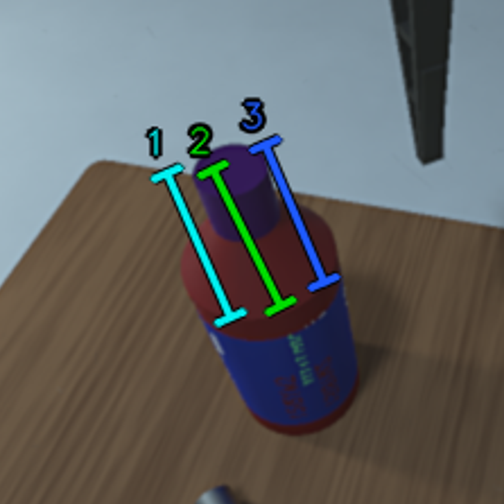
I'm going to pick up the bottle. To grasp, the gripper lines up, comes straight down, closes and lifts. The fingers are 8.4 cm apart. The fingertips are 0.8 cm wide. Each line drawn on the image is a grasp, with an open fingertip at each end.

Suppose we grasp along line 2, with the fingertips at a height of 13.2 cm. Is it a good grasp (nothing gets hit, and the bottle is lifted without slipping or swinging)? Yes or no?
Yes
